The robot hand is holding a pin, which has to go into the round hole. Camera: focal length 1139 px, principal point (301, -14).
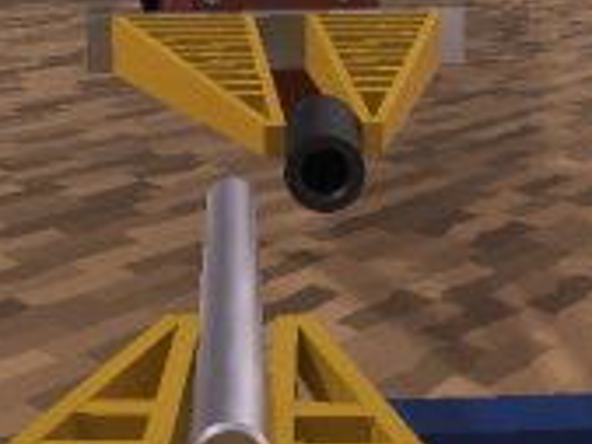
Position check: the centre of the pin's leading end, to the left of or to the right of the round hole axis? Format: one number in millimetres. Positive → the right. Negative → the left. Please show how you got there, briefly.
Leading end at (231, 199), round hole at (324, 174)
Gap along the axis ≈ 19.2 mm
Pushed straight in, it lands at (238, 158)
Its miss has a component of 87.4 px to the left
Scale that way ≈ 6.16 px/mm
Offset = 87.4 / 6.16 = 14.2 mm
So: -14.2
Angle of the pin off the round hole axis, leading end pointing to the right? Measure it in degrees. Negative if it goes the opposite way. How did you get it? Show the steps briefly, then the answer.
Leading end at (231, 199)
50 mm back along its center line: (230, 352)
If it were straight, that would be at (202, 365)
The difference has a component of 27.8 px to the right
At about 9.81 px/mm, that's 27.8 / 9.81 = 2.8 mm
Its rear end leans asin(2.8 / 50) = 3° that way, so its leading end points to the left
So: -3
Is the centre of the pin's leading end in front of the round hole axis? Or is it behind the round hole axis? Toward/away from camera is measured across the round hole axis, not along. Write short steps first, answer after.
Leading end at (231, 199), round hole at (324, 174)
Gap along the axis ≈ 19.2 mm
Pushed straight in, it lands at (238, 158)
Its miss has a component of 11.3 px toward the viewer
Scale that way ≈ 5.92 px/mm
Offset = 11.3 / 5.92 = 1.9 mm
So: In front
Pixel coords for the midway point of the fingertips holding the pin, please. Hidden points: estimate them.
(239, 339)
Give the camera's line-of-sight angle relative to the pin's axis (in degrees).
18 degrees
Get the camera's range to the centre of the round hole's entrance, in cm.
18.8 cm
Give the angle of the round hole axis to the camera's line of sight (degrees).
18 degrees
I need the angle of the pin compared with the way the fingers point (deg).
5 degrees
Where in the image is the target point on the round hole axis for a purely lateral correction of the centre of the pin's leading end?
(327, 216)
